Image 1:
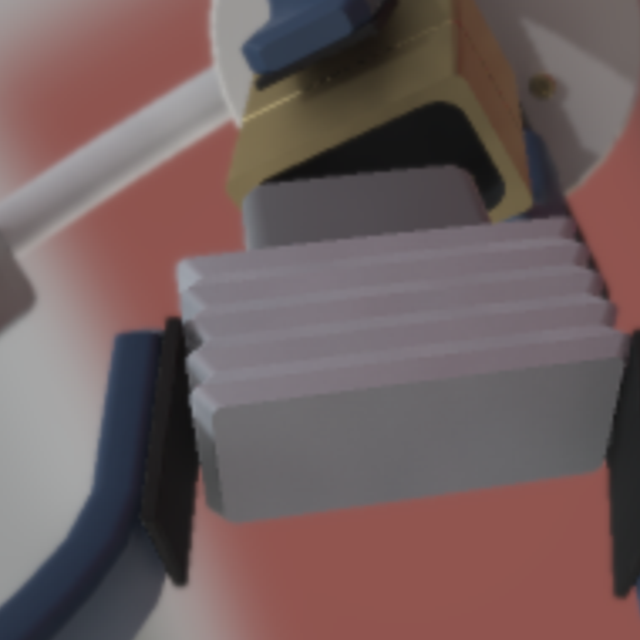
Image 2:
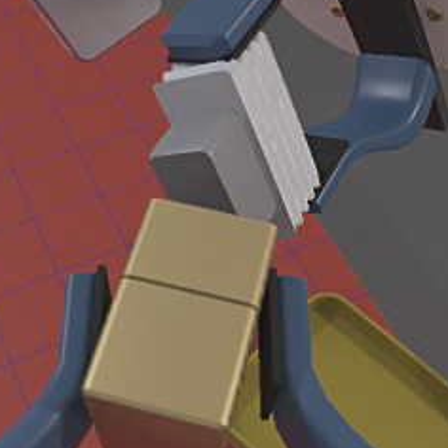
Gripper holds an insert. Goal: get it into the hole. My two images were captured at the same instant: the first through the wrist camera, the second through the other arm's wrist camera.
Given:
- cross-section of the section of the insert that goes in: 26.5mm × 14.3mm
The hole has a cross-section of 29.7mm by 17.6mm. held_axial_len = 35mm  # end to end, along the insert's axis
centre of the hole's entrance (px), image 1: x=379, y=194
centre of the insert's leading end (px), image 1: x=357, y=222
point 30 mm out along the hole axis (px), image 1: x=371, y=345
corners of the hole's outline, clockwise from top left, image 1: x=242, y=189, x=453, y=91, x=515, y=200, x=313, y=286
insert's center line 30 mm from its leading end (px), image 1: x=410, y=404
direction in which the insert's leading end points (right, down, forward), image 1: [-0.20, -0.72, 0.66]
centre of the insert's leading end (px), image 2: x=201, y=206
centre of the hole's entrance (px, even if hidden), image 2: x=209, y=265
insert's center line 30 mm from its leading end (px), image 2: x=253, y=123
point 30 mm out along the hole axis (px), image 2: x=244, y=147
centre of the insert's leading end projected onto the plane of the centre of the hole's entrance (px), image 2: x=184, y=259
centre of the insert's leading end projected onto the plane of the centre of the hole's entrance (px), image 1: x=361, y=165

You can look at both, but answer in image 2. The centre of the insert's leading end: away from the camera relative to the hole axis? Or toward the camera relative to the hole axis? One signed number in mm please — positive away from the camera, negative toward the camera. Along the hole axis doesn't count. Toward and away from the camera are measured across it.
0.7

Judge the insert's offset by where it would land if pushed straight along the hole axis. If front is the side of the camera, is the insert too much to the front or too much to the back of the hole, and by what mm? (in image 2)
Too much to the back, 0.7 mm.

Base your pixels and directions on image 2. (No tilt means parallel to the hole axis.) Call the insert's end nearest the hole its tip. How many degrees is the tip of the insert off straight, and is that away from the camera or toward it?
8°, toward the camera

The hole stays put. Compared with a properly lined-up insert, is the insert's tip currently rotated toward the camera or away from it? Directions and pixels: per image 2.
The tip is rotated 8° toward the camera.

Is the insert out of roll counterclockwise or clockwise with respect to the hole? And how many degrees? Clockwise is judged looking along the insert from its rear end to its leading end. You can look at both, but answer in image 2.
clockwise, 29°

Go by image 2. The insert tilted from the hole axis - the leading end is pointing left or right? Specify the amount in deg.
left, 10°

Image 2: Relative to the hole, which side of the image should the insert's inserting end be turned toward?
Right

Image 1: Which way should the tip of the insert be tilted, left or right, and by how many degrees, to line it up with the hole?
Right, 12 degrees

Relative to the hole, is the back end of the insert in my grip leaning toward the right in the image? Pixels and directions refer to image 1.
Yes
